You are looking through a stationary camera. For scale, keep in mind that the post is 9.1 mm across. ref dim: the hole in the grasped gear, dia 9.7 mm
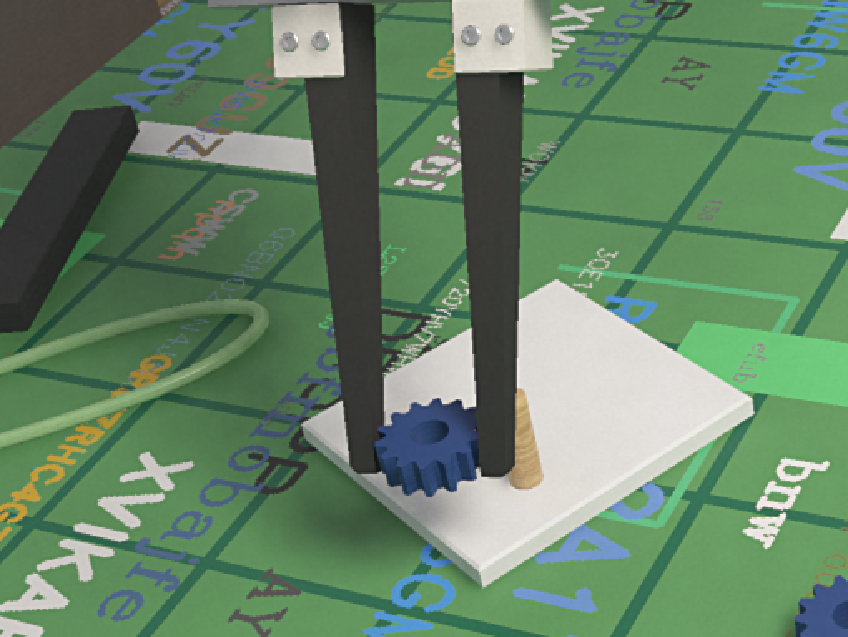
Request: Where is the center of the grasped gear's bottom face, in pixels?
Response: (436, 460)
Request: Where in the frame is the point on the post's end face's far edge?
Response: (505, 387)
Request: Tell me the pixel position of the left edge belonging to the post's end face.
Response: (491, 401)
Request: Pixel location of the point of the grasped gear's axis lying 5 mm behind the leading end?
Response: (432, 444)
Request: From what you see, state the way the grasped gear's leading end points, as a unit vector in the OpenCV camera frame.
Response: [0.14, 0.80, 0.58]
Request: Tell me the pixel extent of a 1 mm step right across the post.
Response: 3.9
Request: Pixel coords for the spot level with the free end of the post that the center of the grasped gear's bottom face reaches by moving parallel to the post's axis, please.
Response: (436, 461)
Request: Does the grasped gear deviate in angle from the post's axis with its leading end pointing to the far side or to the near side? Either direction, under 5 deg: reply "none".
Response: none
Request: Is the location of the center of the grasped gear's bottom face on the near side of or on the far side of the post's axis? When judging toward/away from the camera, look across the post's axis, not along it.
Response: near side
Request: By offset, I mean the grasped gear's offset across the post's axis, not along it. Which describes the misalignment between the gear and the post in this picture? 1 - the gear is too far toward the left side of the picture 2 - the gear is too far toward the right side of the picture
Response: 1
